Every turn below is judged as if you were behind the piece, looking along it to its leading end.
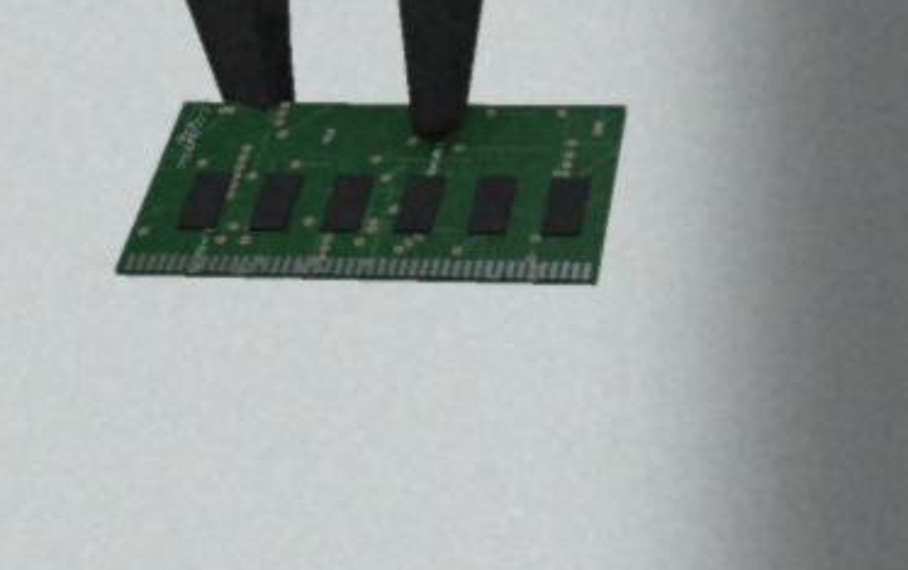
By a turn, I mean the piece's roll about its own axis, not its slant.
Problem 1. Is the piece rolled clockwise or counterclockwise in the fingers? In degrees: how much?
20° counterclockwise
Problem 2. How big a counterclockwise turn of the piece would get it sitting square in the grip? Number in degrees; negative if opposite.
-20
